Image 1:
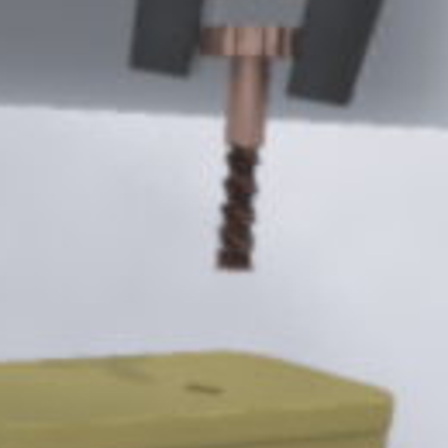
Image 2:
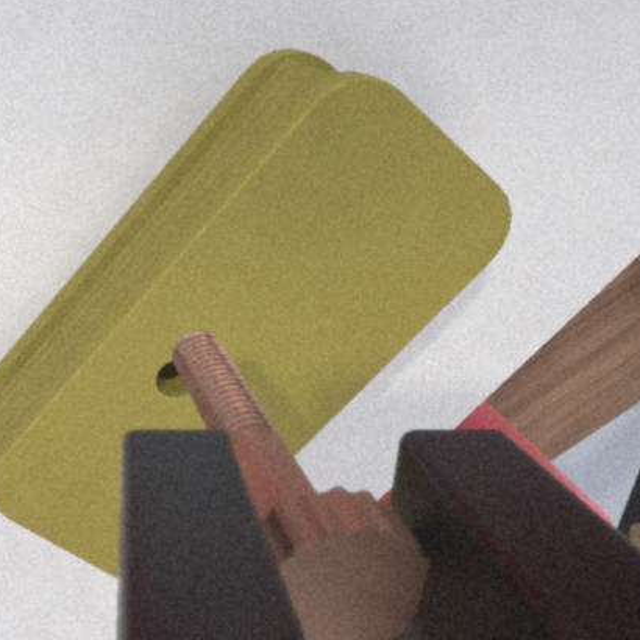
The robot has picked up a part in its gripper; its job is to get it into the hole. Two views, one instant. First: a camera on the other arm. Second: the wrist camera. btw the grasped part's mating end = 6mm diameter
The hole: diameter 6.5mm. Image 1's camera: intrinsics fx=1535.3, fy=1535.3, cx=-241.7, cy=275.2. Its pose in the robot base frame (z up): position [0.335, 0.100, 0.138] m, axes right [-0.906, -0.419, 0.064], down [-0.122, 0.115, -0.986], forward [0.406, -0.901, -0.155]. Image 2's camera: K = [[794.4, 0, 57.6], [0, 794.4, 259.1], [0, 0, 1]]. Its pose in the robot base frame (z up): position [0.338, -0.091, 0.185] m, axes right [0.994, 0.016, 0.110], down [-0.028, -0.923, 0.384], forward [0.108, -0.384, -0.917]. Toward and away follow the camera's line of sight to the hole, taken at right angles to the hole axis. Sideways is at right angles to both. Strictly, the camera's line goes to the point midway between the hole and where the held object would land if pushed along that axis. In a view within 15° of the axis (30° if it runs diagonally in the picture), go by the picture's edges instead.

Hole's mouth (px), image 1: (203, 389)
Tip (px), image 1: (233, 270)
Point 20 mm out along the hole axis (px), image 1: (217, 267)
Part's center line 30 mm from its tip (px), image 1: (250, 67)
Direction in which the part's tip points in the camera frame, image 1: [-0.05, 0.99, 0.11]
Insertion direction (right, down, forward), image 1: [-0.06, 0.99, 0.16]
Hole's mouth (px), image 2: (177, 378)
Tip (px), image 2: (196, 351)
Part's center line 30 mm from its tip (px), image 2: (307, 545)
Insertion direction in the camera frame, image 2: [-0.11, -0.38, 0.92]
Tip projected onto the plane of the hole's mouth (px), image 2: (153, 274)
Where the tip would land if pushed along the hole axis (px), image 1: (217, 414)
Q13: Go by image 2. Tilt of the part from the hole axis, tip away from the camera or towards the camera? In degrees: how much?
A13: Towards, 3°
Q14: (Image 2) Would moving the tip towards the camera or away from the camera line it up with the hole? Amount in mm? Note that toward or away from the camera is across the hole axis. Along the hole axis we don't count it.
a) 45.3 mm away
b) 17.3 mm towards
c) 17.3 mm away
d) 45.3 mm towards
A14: c
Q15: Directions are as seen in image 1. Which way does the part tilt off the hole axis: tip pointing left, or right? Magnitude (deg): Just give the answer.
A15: Right, 2°
